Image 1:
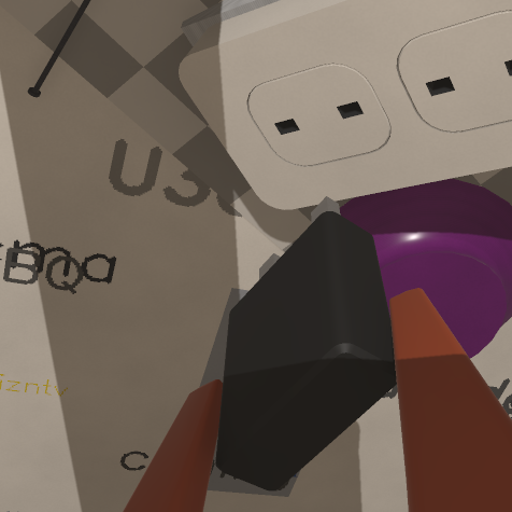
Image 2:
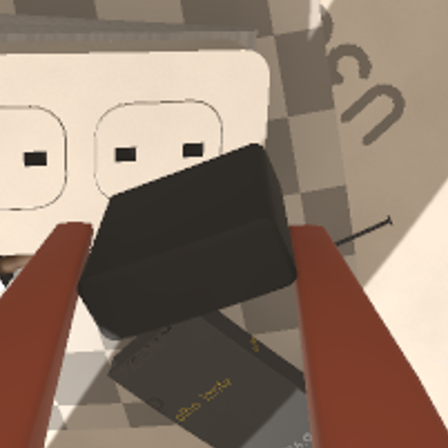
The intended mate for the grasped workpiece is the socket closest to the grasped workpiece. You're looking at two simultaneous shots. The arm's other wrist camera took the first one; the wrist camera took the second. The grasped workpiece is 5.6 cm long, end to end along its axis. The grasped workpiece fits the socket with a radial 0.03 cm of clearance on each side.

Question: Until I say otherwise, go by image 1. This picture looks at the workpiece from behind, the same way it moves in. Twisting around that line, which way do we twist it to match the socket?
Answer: Clockwise.
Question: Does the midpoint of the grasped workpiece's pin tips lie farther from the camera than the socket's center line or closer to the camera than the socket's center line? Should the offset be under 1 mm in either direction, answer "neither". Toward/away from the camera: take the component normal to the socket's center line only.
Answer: Farther
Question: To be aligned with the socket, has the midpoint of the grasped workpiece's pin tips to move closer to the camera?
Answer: Yes
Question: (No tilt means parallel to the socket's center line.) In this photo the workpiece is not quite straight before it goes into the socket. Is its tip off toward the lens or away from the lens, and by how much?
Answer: Away from the lens, 15°
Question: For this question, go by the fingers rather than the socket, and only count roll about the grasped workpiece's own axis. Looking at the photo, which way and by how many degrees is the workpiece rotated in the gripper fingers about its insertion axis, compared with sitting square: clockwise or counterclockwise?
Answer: counterclockwise, 22°
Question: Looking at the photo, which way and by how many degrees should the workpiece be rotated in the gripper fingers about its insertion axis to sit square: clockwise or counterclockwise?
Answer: clockwise, 22°
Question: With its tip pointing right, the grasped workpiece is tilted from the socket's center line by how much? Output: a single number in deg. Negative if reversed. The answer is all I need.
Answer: -14
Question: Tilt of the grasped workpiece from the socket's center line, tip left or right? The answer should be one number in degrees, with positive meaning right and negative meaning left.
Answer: -14
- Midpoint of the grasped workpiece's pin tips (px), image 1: (298, 235)
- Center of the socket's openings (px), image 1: (317, 118)
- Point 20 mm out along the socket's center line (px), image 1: (299, 161)
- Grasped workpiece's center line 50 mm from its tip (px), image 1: (305, 399)
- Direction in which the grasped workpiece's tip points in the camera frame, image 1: [-0.08, -0.46, 0.88]
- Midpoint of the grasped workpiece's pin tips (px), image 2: (197, 171)
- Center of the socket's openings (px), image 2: (159, 152)
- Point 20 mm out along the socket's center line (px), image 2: (178, 175)
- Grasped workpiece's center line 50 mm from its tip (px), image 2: (186, 271)
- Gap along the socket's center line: 39.4 mm
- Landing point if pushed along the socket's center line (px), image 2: (157, 125)
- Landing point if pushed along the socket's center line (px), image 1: (333, 141)
